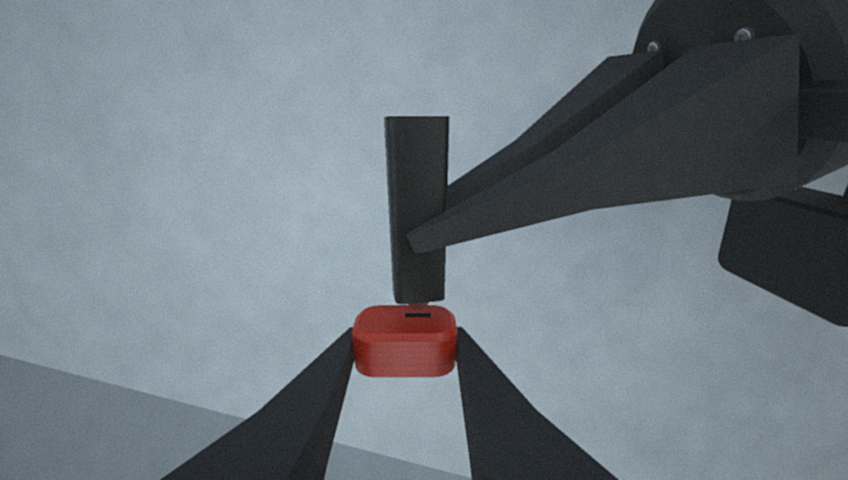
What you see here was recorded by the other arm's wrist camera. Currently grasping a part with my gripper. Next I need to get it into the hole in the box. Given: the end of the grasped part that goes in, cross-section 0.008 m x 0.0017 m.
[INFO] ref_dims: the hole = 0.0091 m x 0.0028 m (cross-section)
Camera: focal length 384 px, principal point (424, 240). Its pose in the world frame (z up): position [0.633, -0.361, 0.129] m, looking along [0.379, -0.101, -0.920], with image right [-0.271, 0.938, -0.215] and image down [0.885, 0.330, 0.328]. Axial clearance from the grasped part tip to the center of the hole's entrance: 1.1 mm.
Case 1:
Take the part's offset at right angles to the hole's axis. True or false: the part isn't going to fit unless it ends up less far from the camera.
True

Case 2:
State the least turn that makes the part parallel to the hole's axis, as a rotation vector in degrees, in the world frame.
[-1, 5, -2]

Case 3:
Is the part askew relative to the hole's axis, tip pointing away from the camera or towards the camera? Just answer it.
Towards

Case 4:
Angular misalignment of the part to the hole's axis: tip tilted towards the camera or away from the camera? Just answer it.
Towards

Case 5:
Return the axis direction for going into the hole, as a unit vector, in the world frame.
[0.96, 0.27, -0.03]

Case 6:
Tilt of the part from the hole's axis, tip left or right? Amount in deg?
0 degrees

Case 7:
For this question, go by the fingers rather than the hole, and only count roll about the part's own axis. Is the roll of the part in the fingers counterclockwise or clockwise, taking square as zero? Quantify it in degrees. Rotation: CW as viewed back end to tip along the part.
0 degrees

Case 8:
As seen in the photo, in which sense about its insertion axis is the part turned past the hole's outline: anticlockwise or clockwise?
anticlockwise

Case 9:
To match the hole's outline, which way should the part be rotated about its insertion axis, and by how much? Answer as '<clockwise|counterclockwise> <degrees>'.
clockwise 10
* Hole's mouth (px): (418, 315)
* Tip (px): (418, 309)
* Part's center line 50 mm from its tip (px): (416, 165)
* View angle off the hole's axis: 58 degrees
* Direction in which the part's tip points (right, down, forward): [0.01, 0.96, 0.27]
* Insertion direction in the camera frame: [0.00, 0.93, 0.36]
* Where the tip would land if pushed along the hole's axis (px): (418, 312)
